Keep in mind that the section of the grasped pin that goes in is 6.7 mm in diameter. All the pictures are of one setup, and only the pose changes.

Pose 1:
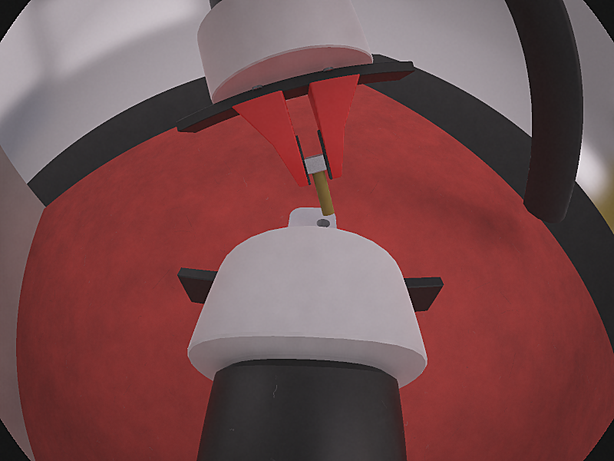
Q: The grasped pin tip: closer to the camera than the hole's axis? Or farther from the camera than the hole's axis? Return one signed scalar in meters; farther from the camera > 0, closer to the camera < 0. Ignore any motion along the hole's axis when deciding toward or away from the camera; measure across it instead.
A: -0.0009
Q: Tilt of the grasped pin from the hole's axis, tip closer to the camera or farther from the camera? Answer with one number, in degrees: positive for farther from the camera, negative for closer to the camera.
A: -18
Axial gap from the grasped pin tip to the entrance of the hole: 0.0079 m

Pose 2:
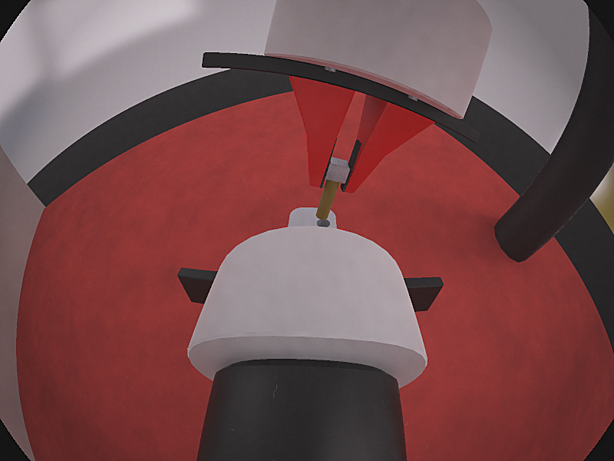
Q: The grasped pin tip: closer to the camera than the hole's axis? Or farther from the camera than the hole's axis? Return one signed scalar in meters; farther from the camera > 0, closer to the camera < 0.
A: -0.0035
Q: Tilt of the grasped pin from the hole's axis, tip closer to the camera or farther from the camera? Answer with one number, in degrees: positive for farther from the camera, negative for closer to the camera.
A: -2
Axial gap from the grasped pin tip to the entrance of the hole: 0.0079 m

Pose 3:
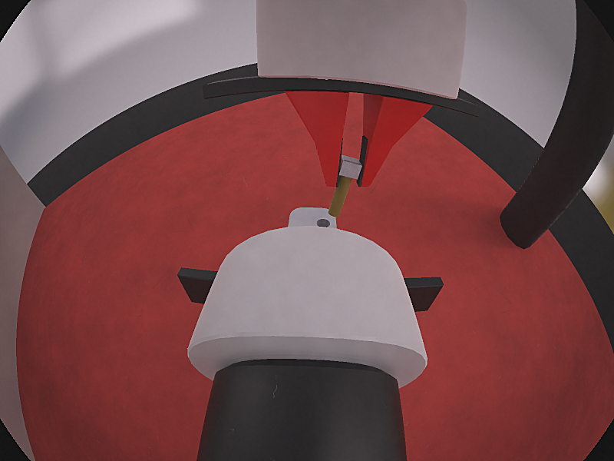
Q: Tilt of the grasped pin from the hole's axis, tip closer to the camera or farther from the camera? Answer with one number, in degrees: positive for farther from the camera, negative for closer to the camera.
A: -8
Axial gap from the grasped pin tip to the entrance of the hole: 0.0070 m

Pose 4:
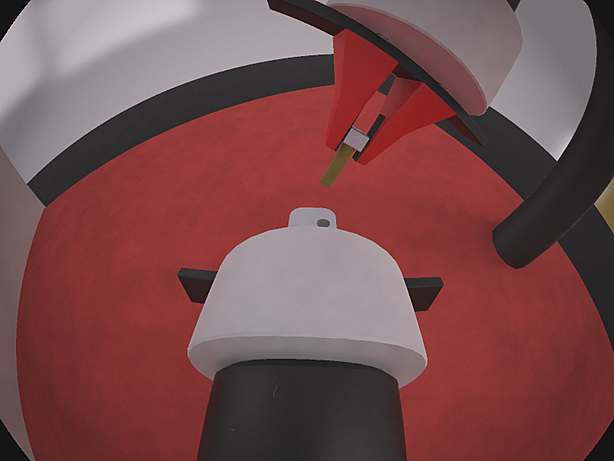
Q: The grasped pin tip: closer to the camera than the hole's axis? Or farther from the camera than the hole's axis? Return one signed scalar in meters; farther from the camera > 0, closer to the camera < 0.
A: 0.0013
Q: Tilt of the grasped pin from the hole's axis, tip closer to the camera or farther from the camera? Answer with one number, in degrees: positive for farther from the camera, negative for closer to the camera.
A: -6
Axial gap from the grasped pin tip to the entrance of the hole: 0.0252 m

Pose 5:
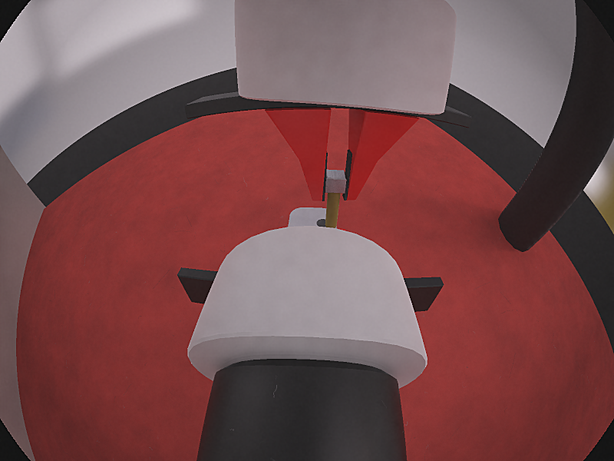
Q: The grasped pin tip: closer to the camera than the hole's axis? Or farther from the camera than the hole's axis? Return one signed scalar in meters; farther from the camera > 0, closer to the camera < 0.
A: -0.0010
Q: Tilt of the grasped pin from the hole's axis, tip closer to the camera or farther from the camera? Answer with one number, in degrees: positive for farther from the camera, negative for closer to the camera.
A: 0
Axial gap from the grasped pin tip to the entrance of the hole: 0.0002 m

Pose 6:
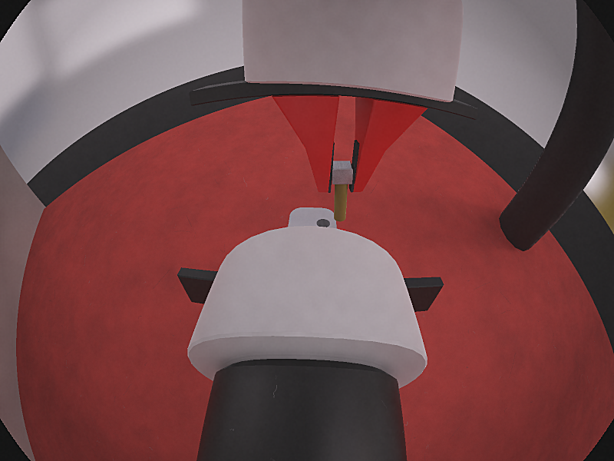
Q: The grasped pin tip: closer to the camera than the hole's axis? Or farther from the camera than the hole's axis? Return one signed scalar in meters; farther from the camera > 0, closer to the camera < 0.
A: 0.0000
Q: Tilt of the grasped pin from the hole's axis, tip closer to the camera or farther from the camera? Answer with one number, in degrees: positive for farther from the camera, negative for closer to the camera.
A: 1
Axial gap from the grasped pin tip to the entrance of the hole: 0.0052 m

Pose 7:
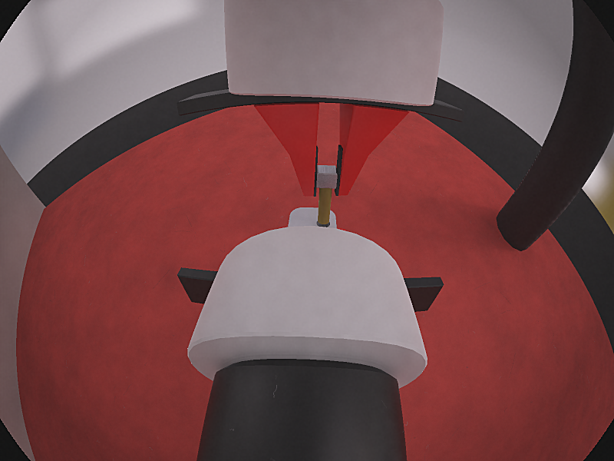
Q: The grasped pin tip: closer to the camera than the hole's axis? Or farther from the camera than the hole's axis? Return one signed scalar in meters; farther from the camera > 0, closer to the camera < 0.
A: 0.0000
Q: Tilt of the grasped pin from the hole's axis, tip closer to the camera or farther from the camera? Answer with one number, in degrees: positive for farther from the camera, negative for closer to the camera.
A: 0
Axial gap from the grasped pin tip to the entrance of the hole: 0.0019 m

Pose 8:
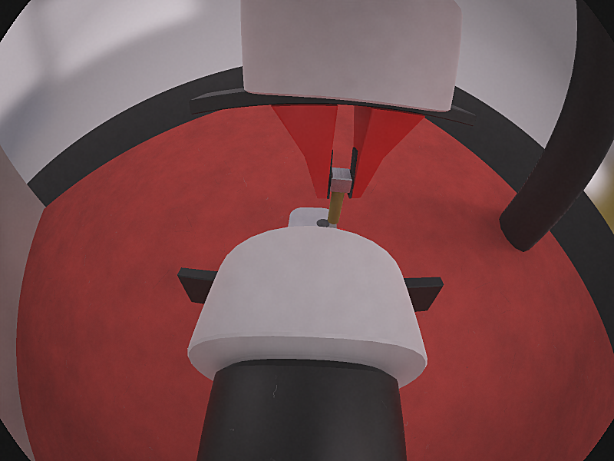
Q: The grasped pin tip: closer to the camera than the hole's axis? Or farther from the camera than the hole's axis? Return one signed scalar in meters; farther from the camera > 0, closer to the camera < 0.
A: 0.0013
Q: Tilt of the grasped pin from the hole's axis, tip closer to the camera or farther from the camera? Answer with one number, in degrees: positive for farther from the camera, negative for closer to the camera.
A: 7
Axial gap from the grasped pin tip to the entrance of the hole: 0.0020 m
